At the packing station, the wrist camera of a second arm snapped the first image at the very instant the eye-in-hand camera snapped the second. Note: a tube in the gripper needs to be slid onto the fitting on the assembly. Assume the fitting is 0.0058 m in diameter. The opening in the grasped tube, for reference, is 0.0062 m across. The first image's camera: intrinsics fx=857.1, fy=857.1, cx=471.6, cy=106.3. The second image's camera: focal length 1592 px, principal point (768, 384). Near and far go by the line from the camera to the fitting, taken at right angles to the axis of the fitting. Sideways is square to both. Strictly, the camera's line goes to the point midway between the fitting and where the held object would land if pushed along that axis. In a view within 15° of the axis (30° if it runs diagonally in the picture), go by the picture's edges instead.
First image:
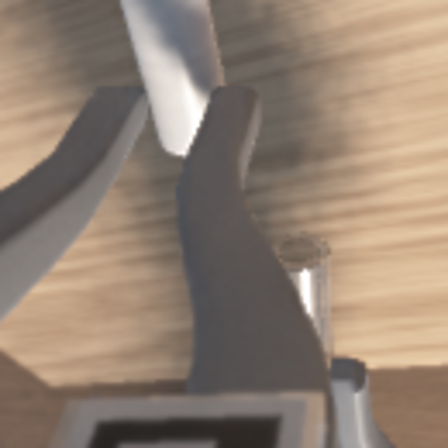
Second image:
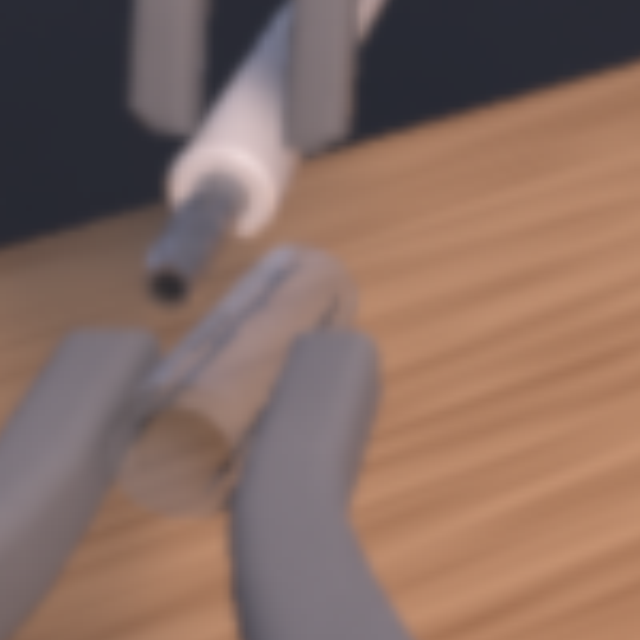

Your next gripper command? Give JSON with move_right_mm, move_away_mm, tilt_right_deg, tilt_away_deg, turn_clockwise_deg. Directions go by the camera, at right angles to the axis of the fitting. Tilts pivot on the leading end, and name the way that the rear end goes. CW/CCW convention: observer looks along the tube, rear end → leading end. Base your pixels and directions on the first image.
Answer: {"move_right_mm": -11.1, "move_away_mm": 5.2, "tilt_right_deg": 5, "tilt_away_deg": 9, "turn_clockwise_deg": 0}
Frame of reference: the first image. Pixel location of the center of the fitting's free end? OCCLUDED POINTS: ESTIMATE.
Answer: (221, 231)
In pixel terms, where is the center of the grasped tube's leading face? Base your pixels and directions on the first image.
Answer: (298, 250)
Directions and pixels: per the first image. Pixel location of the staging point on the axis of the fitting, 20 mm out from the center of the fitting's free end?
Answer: (239, 308)
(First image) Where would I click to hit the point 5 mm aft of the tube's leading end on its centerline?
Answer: (300, 274)
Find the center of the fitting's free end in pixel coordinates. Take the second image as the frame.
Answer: (167, 287)
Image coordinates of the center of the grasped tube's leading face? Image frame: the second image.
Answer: (303, 297)
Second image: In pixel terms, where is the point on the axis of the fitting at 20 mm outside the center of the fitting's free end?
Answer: (101, 398)
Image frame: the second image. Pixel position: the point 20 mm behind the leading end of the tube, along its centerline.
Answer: (246, 370)
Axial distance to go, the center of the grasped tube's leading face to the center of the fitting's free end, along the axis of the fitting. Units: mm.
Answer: 3.0 mm
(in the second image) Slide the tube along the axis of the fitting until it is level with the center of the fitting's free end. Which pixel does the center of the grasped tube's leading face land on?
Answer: (309, 283)
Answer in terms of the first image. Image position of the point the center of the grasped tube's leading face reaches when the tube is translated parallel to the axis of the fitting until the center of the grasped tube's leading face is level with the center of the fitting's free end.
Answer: (296, 238)
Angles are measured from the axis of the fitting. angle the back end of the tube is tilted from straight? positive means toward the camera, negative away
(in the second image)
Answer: +8°
